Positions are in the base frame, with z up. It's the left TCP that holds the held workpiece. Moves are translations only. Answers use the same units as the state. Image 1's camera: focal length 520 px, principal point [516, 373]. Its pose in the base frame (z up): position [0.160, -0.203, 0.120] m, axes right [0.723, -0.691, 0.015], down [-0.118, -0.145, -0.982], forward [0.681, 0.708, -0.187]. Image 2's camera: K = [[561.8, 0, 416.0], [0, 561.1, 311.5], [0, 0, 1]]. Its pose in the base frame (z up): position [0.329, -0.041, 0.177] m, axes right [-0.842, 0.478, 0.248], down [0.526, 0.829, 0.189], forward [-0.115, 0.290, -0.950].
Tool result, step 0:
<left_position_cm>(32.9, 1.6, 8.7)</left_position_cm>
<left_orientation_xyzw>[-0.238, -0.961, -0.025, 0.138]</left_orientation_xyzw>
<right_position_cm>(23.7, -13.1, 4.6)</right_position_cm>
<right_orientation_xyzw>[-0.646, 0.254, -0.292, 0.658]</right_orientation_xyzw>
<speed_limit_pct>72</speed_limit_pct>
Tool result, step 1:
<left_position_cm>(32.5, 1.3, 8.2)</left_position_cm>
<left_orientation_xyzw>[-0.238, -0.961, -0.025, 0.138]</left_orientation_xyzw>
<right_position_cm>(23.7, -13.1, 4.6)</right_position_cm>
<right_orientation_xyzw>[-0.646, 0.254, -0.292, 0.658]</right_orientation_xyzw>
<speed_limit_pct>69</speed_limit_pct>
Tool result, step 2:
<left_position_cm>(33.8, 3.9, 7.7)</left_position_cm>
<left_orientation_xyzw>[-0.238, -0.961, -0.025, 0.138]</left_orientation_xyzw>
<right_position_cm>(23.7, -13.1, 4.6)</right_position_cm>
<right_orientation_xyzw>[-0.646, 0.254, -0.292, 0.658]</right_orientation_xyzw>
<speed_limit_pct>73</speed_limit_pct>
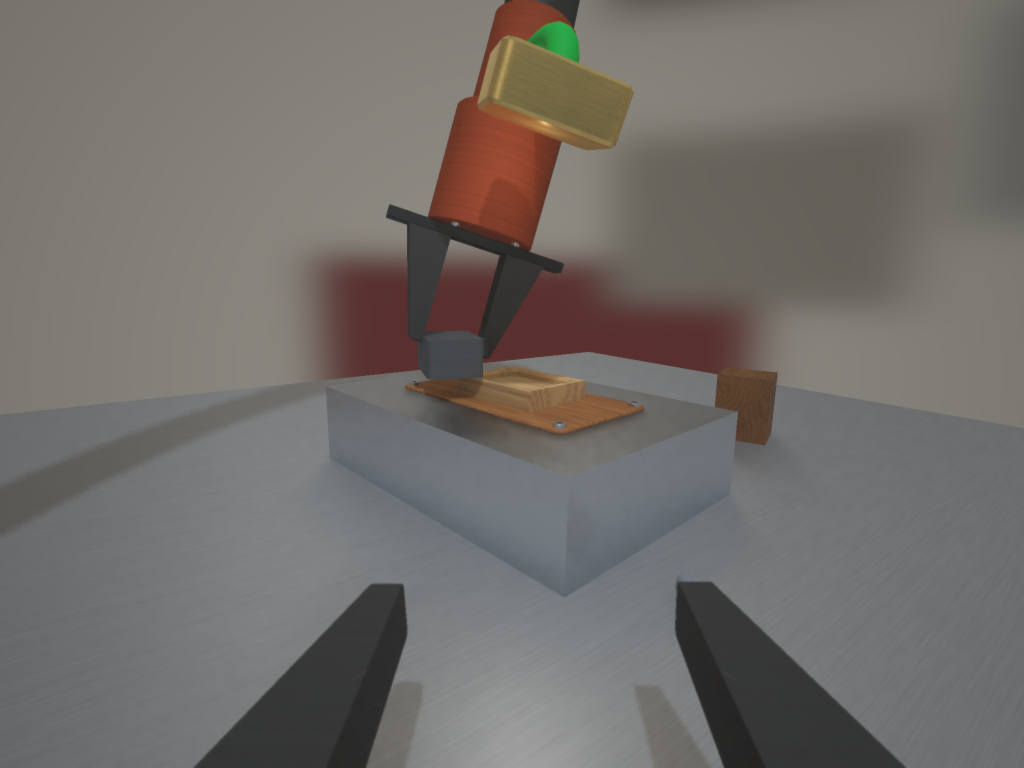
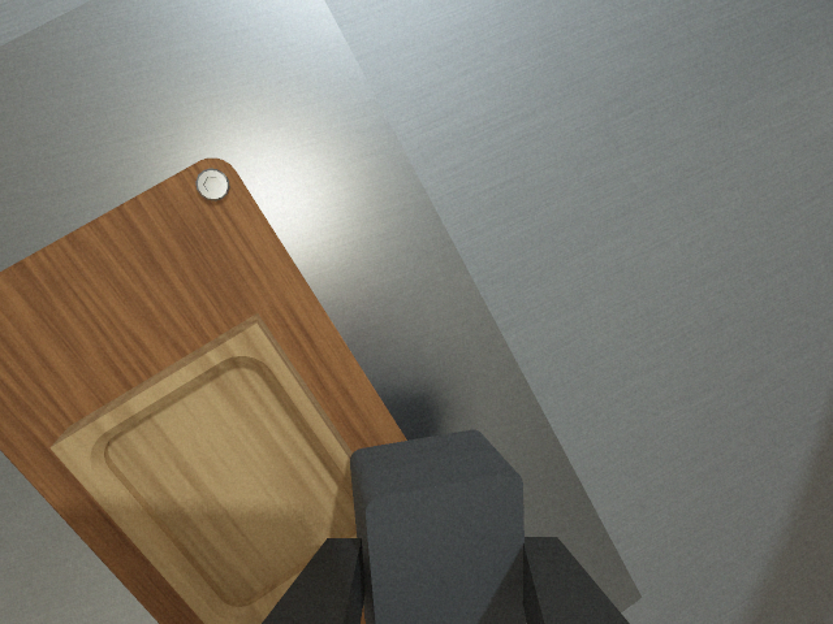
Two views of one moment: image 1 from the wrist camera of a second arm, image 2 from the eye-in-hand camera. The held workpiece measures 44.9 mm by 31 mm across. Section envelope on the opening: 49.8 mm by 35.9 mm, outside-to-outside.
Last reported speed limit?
73%
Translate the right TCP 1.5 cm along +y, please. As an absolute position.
(23.7, -11.6, 4.6)
